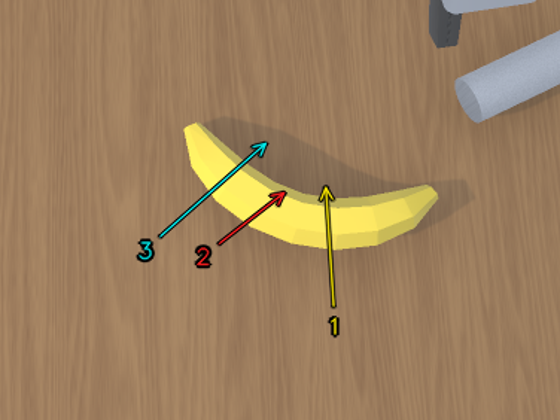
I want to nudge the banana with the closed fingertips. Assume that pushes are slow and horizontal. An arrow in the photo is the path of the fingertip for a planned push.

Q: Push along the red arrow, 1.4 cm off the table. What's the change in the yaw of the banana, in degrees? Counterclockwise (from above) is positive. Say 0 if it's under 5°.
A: -21
